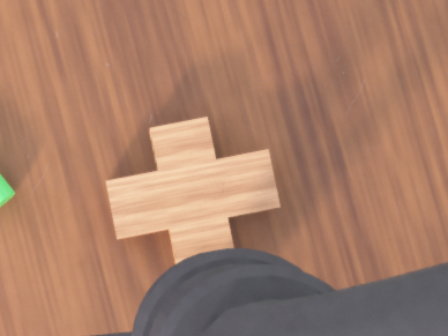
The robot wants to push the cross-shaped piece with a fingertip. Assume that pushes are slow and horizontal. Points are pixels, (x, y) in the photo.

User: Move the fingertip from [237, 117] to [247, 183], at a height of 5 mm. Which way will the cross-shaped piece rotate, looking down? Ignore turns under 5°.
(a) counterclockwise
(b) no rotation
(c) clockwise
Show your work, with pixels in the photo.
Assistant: In the photo, it goes mostly down.
The center of mass is at [192, 194].
The push's line passes right of the center of mass.
Pushing down, right of the center of mass, turns it clockwise.
Answer: c
